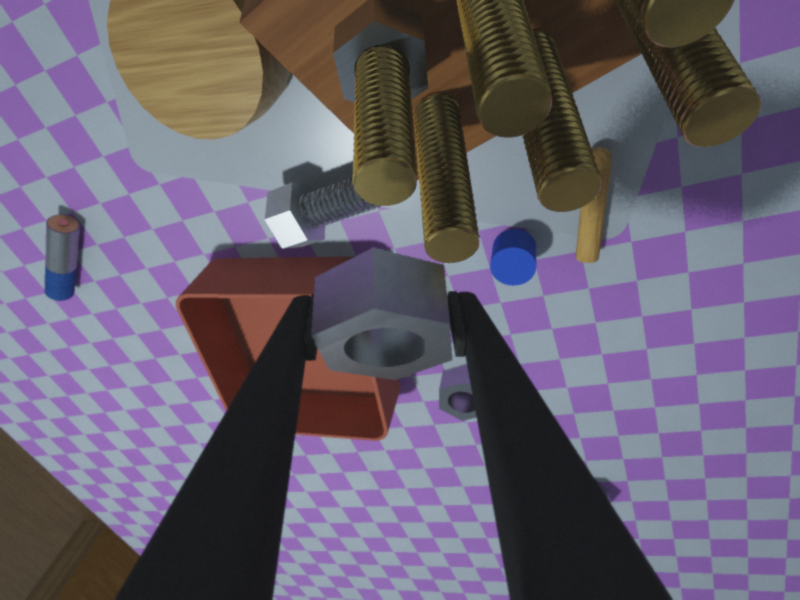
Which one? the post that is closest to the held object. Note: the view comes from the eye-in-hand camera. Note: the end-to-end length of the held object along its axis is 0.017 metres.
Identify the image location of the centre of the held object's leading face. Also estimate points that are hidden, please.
(384, 290)
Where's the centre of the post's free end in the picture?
(385, 184)
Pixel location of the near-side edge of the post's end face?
(384, 161)
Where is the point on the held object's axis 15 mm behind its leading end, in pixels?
(385, 341)
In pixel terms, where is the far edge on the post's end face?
(385, 205)
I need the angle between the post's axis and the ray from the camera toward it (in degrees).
44°
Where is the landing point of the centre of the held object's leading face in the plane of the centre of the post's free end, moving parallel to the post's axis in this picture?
(382, 184)
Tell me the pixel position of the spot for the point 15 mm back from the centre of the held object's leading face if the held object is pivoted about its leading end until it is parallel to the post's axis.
(385, 341)
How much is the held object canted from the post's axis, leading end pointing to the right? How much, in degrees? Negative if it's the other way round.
0
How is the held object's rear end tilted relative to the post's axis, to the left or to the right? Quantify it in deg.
0°
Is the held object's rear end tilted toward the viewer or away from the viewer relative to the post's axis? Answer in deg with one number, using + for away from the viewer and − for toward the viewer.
0
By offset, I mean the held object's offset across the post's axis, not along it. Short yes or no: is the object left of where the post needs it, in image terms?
Yes
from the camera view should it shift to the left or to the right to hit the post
to the right
